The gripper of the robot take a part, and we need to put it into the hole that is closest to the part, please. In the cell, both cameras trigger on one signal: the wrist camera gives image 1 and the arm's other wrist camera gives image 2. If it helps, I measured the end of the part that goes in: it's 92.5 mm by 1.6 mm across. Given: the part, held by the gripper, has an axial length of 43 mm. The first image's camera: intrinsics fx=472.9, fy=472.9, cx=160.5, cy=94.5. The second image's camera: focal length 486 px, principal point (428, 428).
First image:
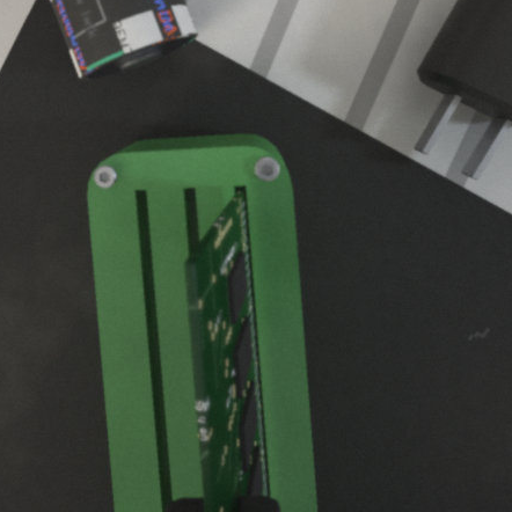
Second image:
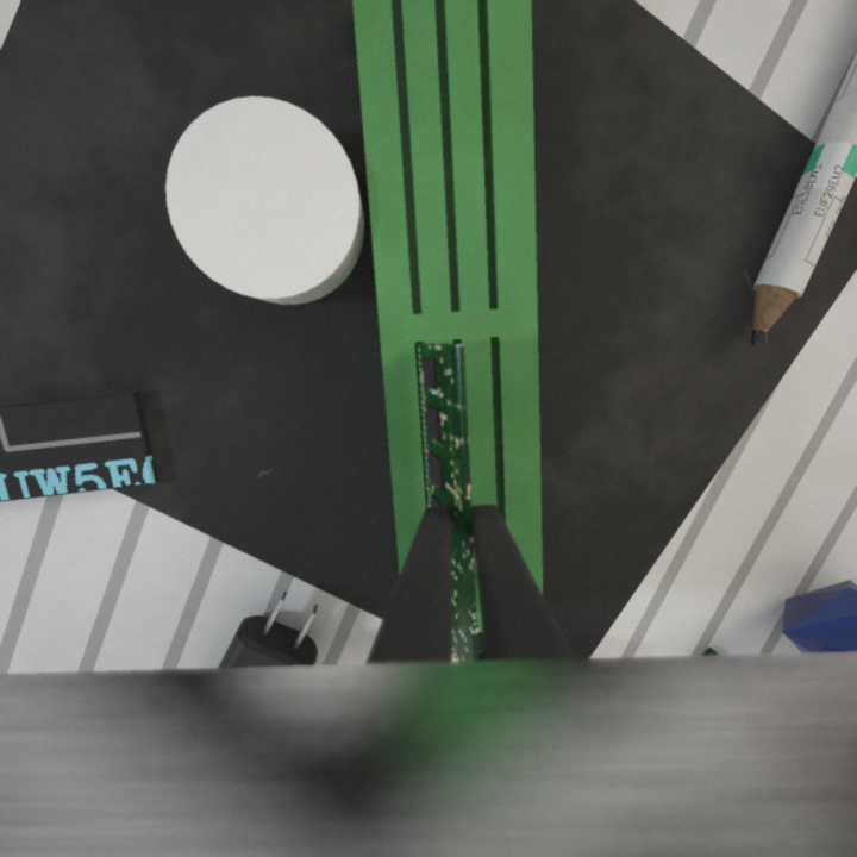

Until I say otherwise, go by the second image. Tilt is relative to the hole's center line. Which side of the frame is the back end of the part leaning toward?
Right
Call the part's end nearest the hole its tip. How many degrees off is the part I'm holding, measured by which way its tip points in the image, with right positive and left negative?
-9°
